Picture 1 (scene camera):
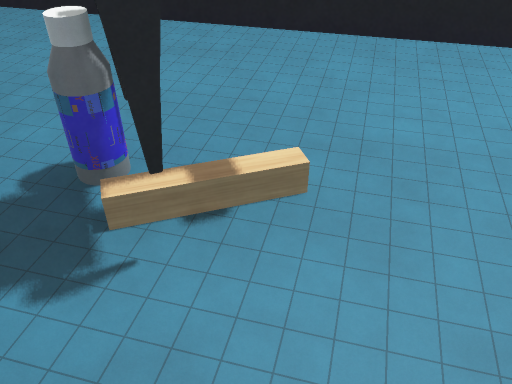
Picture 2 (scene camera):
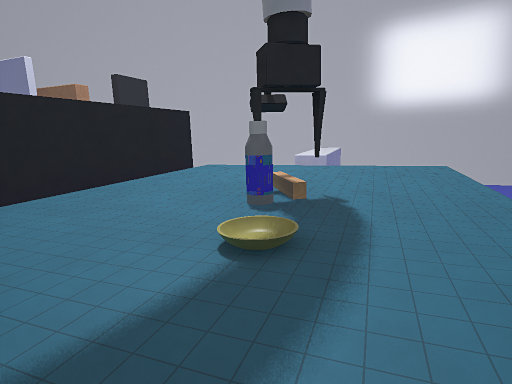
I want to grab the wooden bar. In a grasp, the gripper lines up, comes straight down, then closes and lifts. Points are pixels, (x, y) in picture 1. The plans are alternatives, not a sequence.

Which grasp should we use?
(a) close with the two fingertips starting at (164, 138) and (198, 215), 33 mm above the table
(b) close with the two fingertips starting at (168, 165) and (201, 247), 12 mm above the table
(b)

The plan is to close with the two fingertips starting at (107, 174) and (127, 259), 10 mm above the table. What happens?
A finger hits the bottle on the way in.

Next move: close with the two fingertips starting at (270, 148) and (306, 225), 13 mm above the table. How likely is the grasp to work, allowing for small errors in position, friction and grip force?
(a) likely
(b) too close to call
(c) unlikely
a
